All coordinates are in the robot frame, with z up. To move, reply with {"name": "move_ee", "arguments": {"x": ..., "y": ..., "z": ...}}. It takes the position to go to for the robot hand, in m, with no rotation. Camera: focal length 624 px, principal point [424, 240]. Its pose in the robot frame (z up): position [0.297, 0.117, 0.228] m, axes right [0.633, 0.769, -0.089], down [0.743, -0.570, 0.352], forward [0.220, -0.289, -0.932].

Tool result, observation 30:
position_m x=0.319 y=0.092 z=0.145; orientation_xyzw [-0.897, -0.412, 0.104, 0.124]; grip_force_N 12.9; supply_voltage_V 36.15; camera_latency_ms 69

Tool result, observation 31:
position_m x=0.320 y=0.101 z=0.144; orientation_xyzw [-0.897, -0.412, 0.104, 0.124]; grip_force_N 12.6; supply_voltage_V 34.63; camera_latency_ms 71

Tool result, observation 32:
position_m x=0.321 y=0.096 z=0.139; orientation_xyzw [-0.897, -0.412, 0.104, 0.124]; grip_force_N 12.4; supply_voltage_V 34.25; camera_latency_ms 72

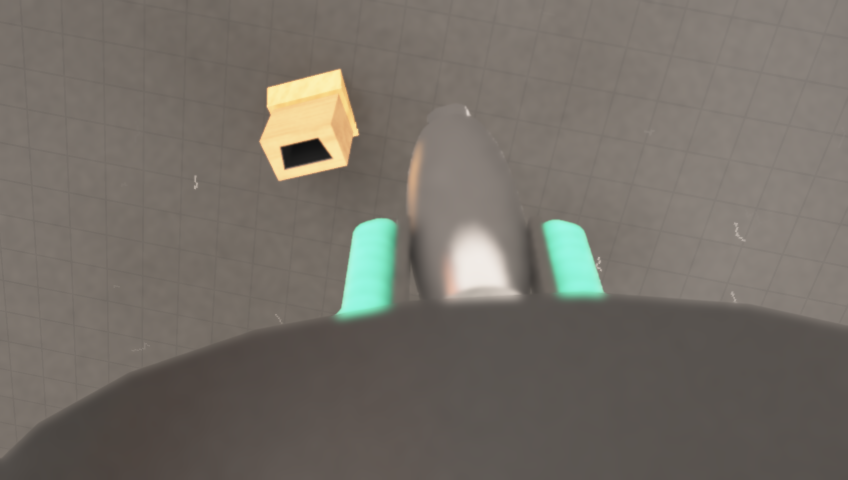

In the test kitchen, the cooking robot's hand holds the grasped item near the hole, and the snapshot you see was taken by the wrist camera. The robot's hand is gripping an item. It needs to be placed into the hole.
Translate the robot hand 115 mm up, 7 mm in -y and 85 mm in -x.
{"name": "move_ee", "arguments": {"x": 0.236, "y": 0.089, "z": 0.254}}
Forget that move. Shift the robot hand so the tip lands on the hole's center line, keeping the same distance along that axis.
{"name": "move_ee", "arguments": {"x": 0.309, "y": 0.065, "z": 0.138}}
